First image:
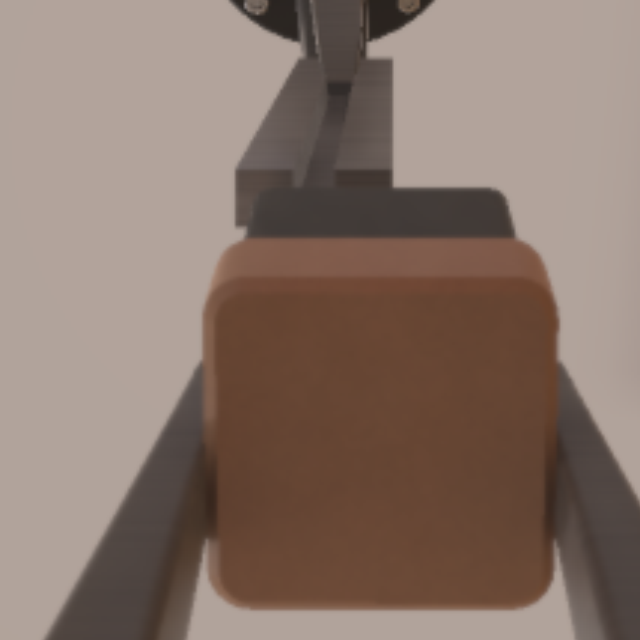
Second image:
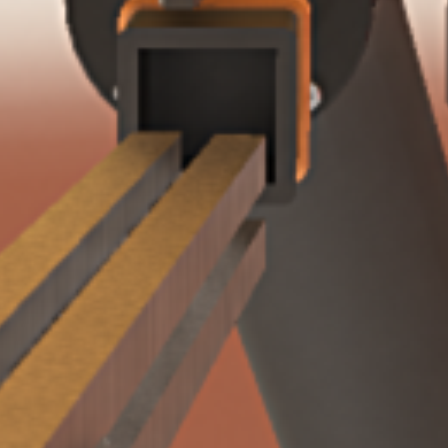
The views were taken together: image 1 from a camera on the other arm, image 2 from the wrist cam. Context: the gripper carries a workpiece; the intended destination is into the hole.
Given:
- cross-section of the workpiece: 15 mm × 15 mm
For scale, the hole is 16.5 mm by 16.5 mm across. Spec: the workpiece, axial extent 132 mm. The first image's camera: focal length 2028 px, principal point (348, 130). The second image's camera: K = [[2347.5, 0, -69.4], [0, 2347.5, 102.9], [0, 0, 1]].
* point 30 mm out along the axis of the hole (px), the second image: (194, 158)
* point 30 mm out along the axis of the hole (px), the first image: (380, 223)
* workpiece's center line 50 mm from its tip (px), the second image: (124, 297)
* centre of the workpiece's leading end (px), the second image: (198, 199)
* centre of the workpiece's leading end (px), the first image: (314, 247)
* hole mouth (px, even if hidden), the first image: (380, 311)

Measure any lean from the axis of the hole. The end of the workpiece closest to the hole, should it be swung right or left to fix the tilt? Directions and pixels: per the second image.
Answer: It should be swung left.
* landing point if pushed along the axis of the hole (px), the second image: (206, 167)
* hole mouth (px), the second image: (206, 116)
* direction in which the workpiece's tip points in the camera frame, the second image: [0.25, -0.14, 0.96]
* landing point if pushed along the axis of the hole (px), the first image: (306, 311)
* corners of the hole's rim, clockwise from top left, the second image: (138, 48), (276, 49), (275, 184), (138, 182)
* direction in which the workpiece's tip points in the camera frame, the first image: [-0.02, 0.12, -0.99]

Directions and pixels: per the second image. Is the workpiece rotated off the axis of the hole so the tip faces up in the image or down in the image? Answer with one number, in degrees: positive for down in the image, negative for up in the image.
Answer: 0

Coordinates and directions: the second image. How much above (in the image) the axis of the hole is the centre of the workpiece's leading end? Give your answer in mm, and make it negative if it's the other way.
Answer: -6

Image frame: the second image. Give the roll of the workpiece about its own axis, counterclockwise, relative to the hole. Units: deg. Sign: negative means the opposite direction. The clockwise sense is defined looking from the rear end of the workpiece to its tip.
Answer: 0
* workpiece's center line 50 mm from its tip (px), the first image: (330, 175)
